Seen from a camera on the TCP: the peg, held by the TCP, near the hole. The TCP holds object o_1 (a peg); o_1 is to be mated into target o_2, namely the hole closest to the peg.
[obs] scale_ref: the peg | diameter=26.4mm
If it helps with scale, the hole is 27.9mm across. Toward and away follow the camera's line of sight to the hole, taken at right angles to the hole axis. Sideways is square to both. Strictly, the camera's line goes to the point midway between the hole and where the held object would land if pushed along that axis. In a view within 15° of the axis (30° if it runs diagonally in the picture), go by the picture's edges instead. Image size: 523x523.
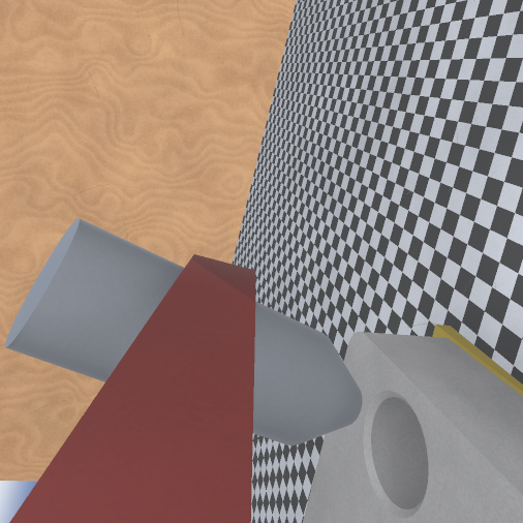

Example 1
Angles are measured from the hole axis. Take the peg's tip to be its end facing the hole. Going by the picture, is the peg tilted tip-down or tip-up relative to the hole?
tip-down

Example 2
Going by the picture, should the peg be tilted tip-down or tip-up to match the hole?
tip-up

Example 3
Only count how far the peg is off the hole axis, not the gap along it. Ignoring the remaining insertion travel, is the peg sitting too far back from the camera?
No.

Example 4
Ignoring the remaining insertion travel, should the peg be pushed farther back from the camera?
Yes.

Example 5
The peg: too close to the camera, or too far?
Too close

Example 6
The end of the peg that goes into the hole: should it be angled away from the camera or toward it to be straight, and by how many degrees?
Toward the camera, 12°

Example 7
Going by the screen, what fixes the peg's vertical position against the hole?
Bring it lower

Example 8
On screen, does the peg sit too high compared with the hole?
Yes
